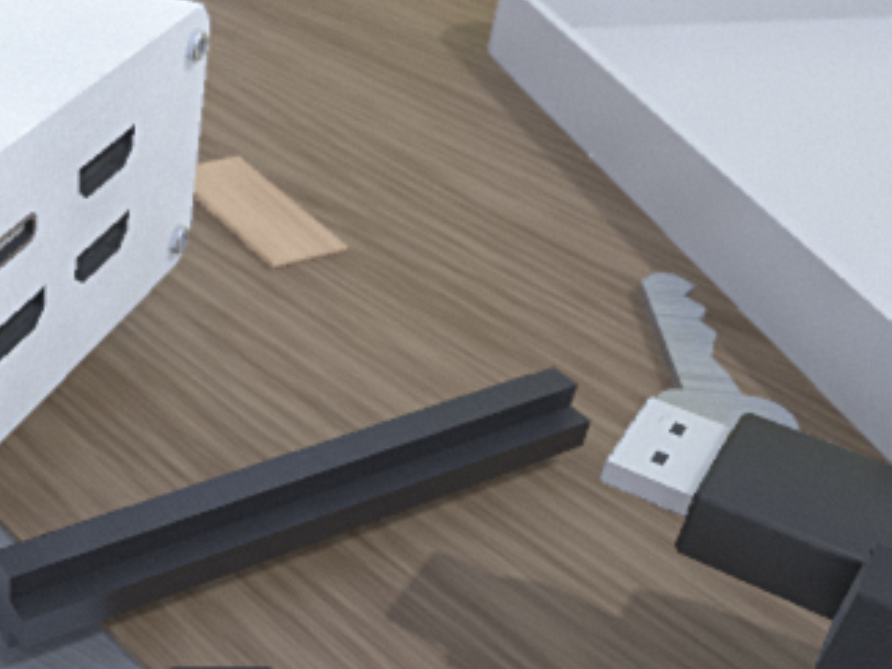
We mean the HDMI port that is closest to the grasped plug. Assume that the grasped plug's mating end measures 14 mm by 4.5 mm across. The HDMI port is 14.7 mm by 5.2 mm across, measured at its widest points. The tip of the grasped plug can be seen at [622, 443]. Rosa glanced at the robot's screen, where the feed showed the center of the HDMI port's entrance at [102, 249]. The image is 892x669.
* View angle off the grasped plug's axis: 84 deg
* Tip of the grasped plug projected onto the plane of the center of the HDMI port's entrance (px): [86, 268]
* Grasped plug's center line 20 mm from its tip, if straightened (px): [826, 509]
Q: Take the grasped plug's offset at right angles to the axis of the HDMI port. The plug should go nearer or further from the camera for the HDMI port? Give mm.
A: Further, 3 mm.
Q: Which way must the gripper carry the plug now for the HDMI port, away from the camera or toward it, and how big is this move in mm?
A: Away from the camera, 3 mm.
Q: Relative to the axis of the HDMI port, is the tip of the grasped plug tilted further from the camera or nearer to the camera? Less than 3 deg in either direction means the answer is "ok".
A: Further
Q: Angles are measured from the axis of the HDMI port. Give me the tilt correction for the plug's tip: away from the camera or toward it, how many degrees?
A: Toward the camera, 6°
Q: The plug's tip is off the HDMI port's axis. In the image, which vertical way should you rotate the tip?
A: Down
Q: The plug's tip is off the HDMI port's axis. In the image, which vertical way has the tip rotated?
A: Up
